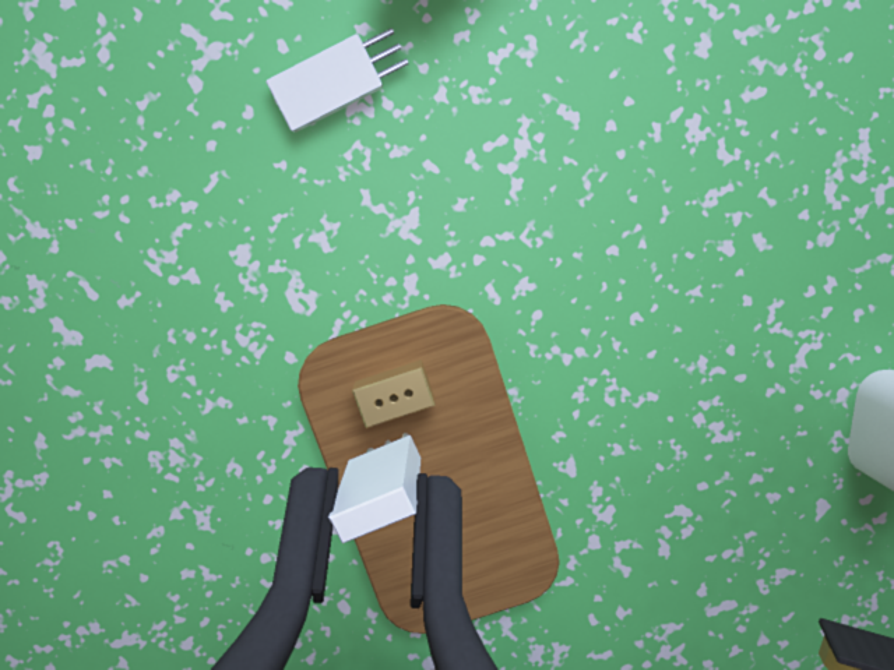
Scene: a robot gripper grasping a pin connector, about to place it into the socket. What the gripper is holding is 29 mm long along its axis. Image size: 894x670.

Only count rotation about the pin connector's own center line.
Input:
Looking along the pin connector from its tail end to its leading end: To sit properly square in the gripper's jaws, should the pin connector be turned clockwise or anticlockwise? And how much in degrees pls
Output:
clockwise, 29 deg
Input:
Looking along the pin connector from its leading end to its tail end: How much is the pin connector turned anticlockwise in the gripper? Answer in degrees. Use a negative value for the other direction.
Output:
-29
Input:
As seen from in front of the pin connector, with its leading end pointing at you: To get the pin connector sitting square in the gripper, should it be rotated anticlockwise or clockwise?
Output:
anticlockwise
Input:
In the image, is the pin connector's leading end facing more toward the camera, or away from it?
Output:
away
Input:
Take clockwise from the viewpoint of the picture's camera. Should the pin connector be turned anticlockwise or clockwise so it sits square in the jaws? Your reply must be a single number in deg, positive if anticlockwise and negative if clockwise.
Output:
-29
